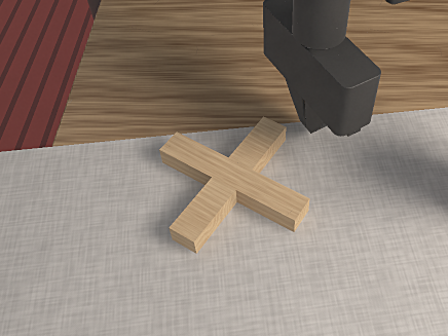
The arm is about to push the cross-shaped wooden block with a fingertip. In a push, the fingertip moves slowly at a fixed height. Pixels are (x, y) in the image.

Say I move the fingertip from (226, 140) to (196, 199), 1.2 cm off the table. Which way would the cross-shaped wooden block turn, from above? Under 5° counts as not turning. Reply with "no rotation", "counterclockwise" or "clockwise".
counterclockwise
